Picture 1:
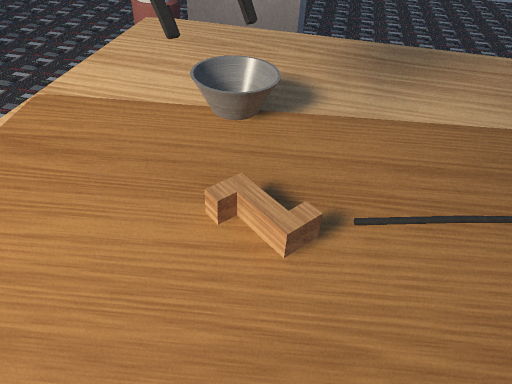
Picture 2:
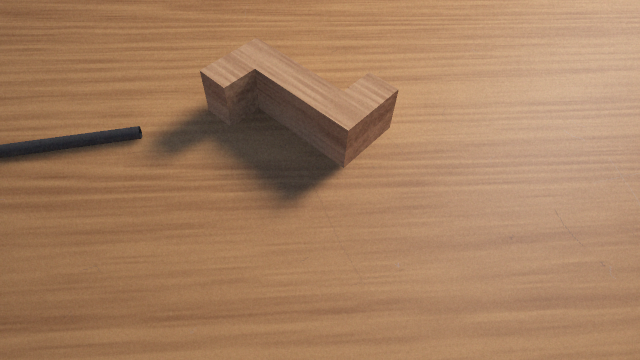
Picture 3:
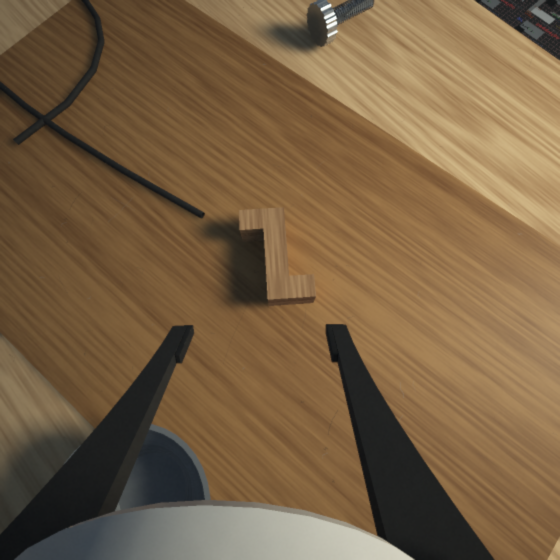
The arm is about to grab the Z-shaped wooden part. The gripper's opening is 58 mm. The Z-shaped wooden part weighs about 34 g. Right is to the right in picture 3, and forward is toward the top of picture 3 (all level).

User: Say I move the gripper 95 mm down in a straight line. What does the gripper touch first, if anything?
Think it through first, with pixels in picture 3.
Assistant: Path of the gripper's tip: [259, 328] to [268, 345]
Height above the table: 136 mm to 41 mm
Nothing is in the way.
Answer: Nothing
